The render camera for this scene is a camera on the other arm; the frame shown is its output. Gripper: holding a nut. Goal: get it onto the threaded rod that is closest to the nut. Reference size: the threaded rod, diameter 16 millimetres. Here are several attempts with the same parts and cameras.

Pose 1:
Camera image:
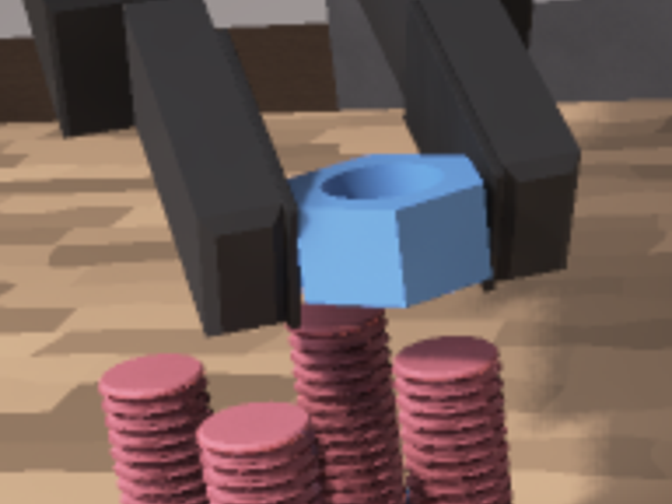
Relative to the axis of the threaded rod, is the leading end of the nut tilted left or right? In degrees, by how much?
0°

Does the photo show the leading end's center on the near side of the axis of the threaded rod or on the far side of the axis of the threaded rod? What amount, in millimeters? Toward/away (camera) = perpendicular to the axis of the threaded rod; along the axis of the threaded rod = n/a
Near side, 1.6 mm

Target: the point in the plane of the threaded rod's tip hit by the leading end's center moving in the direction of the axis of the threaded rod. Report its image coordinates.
(402,362)

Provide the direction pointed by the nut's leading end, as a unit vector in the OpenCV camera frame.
[0.09, 0.90, 0.43]

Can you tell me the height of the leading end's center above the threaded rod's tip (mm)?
13.0 mm

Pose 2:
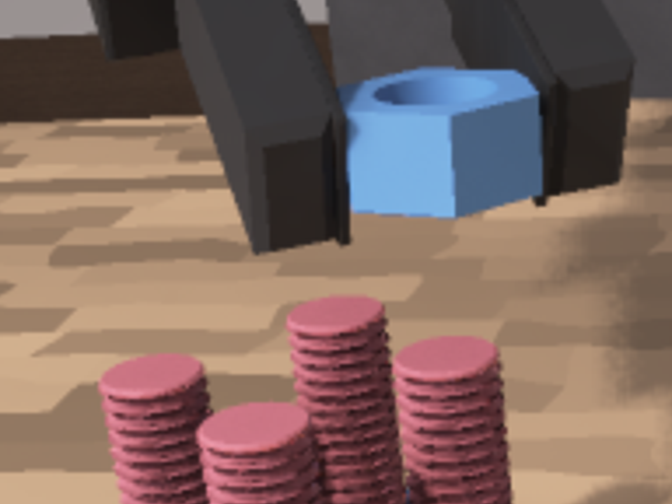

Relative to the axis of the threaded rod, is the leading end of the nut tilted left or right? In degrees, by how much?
Left, 2°

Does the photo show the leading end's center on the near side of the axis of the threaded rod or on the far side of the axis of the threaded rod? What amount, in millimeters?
Near side, 2.2 mm

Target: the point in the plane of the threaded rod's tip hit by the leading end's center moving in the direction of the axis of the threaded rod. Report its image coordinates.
(458,357)

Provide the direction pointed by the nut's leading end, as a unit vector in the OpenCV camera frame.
[0.06, 0.90, 0.43]

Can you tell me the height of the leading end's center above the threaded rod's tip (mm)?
24.6 mm

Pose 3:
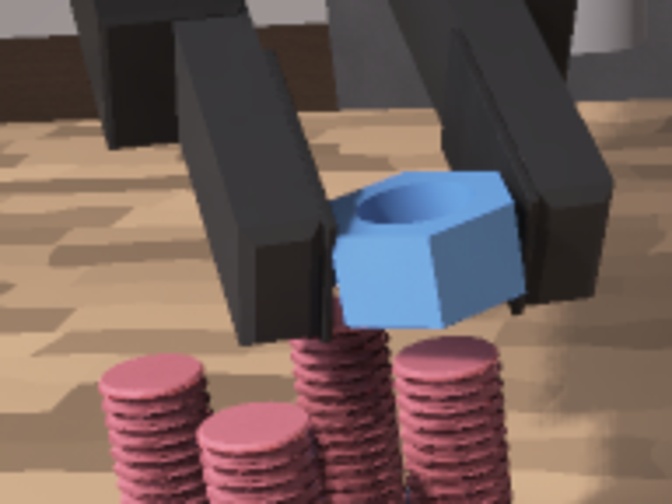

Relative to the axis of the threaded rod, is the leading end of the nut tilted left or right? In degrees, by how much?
Right, 3°

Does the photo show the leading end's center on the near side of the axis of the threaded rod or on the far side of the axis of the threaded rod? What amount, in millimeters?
Far side, 3.3 mm

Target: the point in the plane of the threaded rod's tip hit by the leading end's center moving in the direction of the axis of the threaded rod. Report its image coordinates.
(436,346)

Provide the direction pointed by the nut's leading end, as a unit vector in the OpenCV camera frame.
[0.14, 0.87, 0.47]

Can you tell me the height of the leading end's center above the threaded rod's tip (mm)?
8.2 mm

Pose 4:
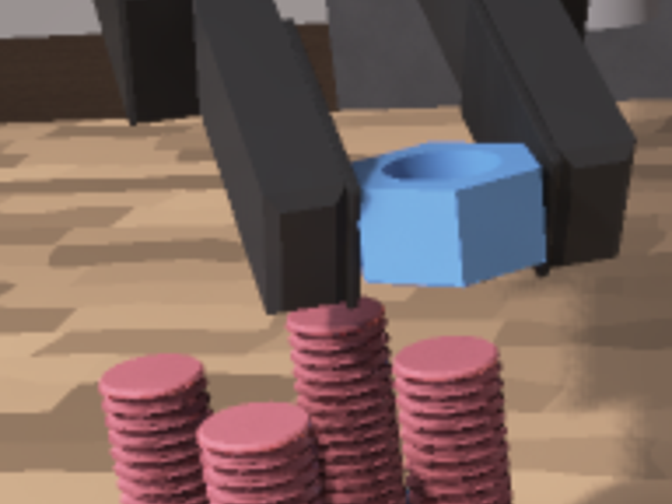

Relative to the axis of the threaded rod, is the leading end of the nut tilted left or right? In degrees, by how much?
Left, 1°

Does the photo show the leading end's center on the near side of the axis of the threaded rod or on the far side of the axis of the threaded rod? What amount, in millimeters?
Far side, 5.5 mm

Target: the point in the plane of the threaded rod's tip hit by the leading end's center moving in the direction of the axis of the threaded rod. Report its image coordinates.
(458,339)

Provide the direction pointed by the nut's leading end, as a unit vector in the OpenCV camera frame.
[0.08, 0.91, 0.41]

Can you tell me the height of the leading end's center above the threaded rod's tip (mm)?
12.3 mm

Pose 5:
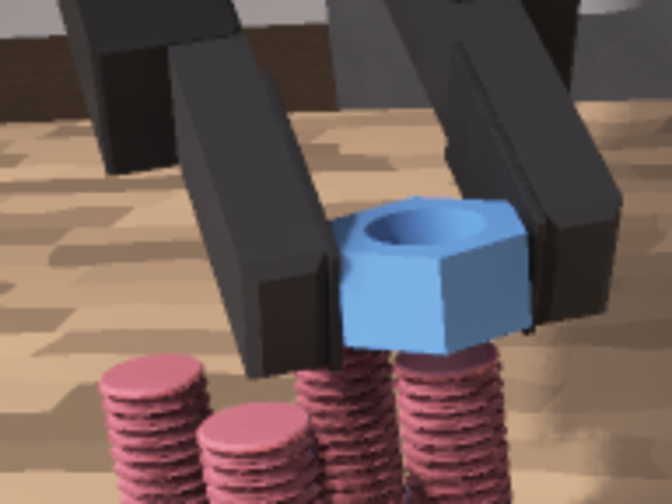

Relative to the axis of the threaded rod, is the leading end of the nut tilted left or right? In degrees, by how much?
Left, 2°

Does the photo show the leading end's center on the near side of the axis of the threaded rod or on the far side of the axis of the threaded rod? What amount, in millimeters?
Near side, 3.6 mm

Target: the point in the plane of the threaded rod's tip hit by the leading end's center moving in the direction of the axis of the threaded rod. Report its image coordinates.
(437,363)

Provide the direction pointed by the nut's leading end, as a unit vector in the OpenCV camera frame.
[0.06, 0.90, 0.44]

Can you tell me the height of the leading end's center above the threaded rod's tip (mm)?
6.6 mm
